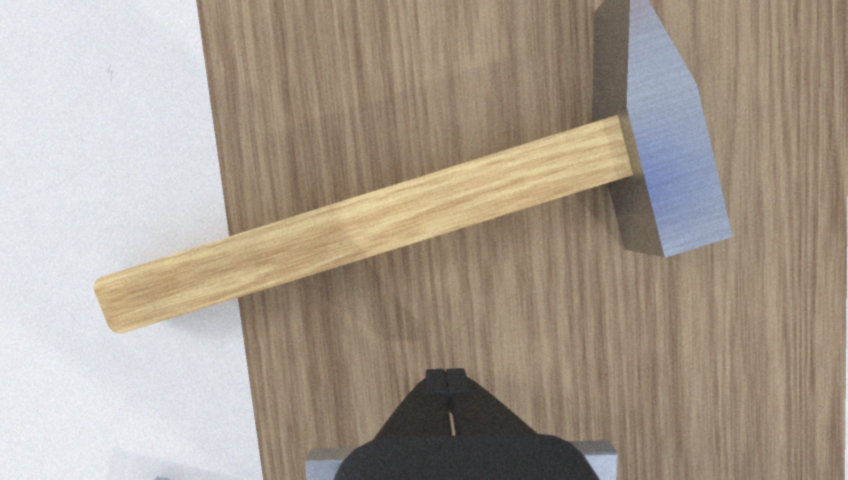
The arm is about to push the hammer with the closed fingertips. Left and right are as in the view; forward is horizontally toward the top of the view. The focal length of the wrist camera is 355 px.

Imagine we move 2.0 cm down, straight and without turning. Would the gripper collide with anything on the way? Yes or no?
Yes
